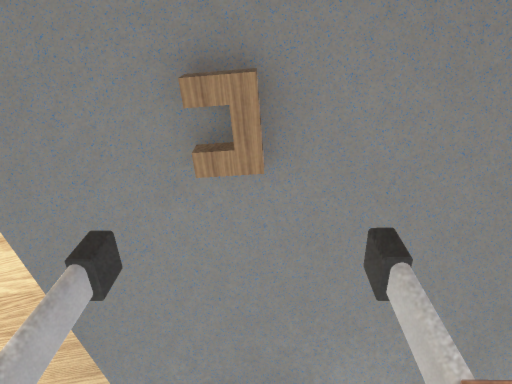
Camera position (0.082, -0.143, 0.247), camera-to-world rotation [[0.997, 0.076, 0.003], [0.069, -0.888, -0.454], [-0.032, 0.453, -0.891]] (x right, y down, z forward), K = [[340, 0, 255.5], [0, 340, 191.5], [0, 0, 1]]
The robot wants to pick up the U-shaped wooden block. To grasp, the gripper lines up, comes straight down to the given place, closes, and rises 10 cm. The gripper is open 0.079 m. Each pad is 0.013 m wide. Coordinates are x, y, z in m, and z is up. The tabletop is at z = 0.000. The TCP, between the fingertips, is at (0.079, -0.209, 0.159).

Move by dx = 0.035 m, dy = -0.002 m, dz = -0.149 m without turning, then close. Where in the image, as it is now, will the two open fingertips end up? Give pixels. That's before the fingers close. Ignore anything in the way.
(249, 129) and (360, 127)

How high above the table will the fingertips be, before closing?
0.010 m

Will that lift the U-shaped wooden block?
No.

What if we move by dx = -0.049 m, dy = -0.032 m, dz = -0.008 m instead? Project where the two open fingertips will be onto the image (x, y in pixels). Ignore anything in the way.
(8, 295) and (211, 294)

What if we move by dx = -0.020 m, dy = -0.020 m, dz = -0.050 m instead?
(123, 217) and (288, 215)
